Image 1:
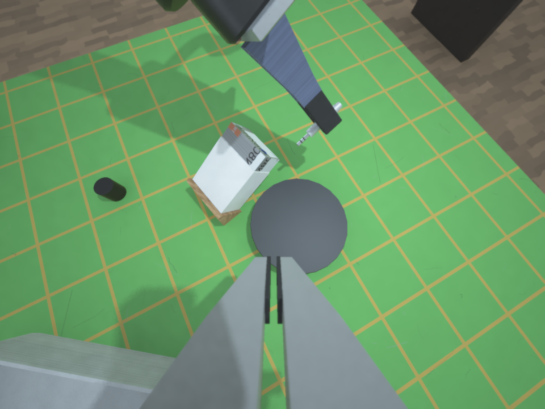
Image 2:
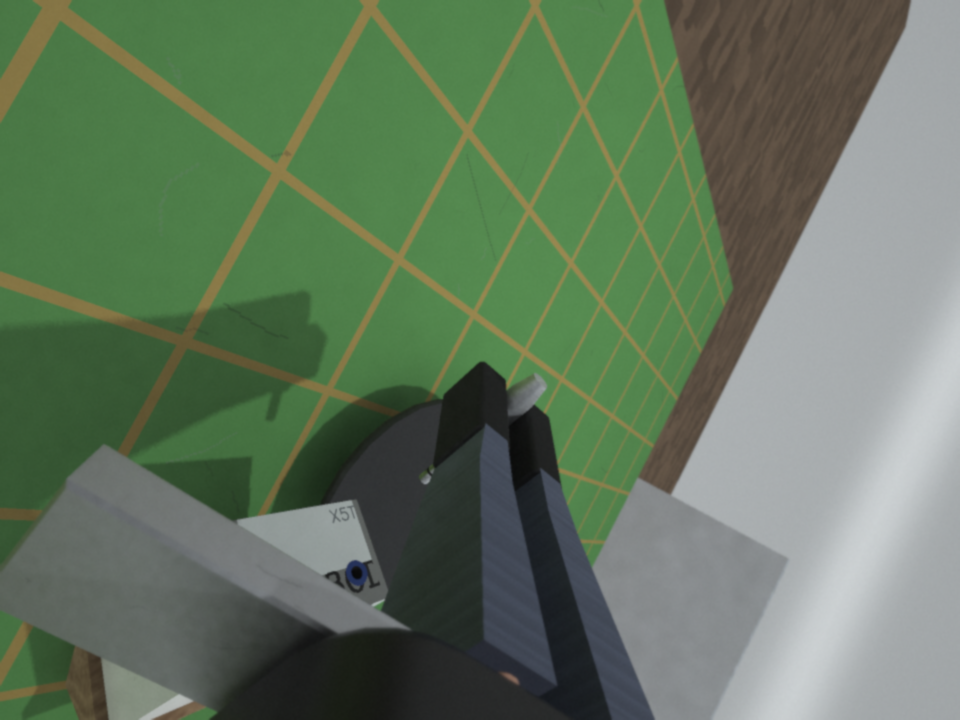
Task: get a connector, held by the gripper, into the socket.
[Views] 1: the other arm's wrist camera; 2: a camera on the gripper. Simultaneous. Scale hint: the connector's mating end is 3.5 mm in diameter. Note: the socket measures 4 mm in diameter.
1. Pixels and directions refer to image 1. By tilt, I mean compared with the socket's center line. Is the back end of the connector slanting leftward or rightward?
It slants rightward.

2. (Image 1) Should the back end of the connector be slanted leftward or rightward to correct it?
It should be slanted leftward.

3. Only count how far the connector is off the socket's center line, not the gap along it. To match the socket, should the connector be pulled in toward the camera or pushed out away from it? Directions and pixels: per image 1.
Pulled in

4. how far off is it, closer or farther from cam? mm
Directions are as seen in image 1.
farther, 9.5 mm

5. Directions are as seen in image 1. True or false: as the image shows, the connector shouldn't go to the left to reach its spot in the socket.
False

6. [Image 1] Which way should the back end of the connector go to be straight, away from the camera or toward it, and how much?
Toward the camera, 4 degrees.

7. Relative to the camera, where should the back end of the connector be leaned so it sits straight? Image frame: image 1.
Toward the camera
